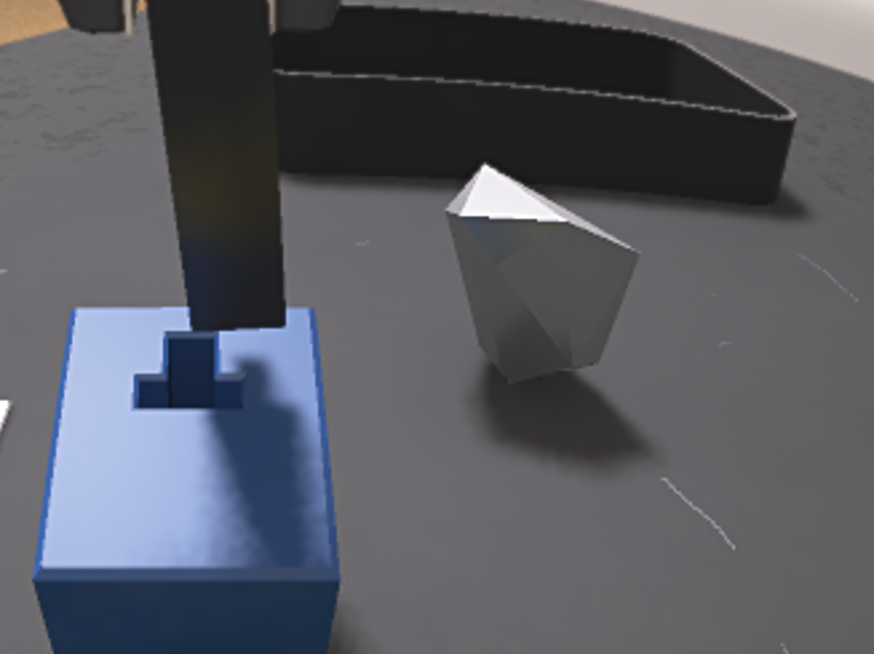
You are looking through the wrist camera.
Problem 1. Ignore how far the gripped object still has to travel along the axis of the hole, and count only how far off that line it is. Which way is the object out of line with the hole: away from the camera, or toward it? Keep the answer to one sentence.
It is out of line away from the camera.
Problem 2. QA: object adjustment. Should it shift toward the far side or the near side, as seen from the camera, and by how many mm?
Near side, 4 mm
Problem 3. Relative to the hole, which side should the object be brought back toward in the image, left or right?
Left
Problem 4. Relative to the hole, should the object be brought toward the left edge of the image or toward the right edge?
It should be brought toward the left edge.
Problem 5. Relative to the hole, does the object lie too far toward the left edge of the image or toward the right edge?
It lies too far toward the right edge.
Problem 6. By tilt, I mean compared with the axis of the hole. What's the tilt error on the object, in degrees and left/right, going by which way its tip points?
5° right
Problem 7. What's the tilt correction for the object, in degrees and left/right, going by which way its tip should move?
5° left
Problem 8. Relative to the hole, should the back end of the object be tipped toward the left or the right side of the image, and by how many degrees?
Toward the right side, 5 degrees
